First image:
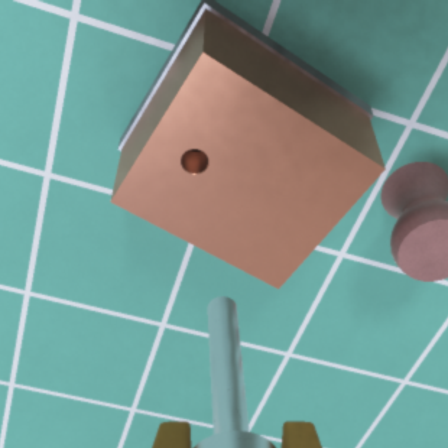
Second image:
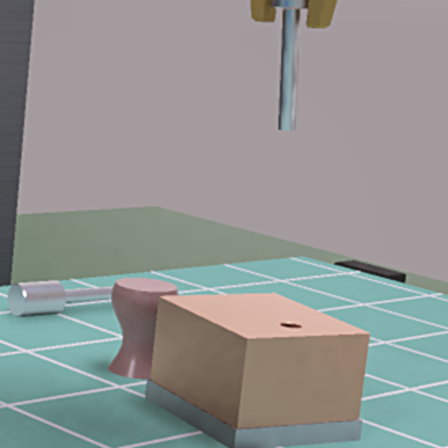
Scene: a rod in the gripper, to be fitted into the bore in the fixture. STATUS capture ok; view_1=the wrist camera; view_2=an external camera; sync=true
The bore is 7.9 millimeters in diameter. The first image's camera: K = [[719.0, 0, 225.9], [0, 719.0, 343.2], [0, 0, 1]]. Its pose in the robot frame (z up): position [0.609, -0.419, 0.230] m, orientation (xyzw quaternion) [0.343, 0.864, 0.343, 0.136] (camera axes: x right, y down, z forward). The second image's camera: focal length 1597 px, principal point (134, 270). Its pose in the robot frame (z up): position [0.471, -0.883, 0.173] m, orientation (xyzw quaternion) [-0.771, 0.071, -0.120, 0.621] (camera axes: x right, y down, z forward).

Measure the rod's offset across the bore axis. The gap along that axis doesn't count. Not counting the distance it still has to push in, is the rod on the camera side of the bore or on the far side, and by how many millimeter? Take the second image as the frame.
On the camera side, 1.9 mm.

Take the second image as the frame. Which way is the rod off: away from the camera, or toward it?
toward

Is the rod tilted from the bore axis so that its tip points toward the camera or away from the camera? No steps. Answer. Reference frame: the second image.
Away

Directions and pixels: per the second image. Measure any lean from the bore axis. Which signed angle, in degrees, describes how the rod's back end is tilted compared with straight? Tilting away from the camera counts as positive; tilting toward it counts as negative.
-3°

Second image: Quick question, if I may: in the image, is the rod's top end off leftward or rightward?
It is off 4° leftward.
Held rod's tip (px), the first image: (222, 308)
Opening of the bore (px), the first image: (194, 161)
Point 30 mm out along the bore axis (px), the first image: (191, 219)
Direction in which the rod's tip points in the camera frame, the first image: [-0.05, -0.62, 0.78]
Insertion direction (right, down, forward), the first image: [0.00, -0.69, 0.73]
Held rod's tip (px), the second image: (286, 129)
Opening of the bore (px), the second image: (290, 325)
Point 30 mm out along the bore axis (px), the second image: (300, 246)
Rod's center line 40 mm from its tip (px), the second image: (291, 17)
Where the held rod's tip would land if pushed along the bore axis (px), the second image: (264, 323)
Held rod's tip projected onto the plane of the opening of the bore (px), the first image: (223, 145)
